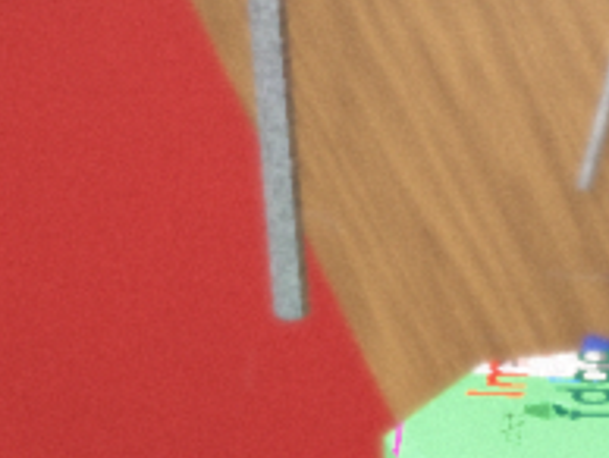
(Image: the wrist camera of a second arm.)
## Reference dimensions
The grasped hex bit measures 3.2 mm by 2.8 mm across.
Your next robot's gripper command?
Swing the grasped hex bit's tail end 2° toward the camera, pivoting on its tip. Twist it 18° counterclockwise, as seen from its tail end. Move the grasped hex bit 22 mm right and 14 mm toward the camera. Then slide it straight in.

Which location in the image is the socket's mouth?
[547, 408]

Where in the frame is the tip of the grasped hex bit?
[292, 316]

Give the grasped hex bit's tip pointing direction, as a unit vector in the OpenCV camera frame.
[-0.01, 0.92, 0.39]

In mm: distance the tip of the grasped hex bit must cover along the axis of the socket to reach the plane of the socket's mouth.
3 mm

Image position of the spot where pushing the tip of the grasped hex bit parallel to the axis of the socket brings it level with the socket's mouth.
[294, 352]

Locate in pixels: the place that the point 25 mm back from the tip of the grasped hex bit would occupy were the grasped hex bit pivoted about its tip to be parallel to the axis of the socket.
[277, 38]
